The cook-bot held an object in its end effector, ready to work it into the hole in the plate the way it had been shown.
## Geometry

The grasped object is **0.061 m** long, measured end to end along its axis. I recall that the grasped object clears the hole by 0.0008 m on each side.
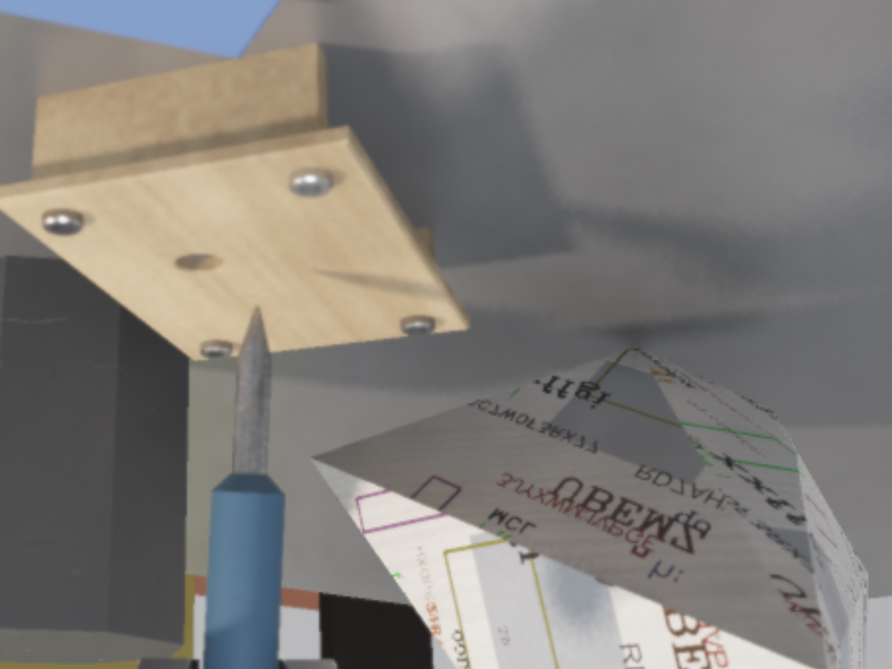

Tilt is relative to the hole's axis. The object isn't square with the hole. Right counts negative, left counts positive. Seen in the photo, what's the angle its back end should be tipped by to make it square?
-3°

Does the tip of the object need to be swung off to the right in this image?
No.

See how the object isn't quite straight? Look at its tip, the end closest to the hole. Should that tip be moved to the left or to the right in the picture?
Left

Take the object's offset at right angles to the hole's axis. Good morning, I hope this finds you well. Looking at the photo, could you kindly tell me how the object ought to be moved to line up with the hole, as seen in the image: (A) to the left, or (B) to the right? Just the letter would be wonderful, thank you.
A

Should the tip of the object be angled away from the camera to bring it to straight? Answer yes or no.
yes

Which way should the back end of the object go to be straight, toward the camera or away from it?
Toward the camera, by 13°.

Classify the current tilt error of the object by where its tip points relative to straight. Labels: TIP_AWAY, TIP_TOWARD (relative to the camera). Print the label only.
TIP_TOWARD
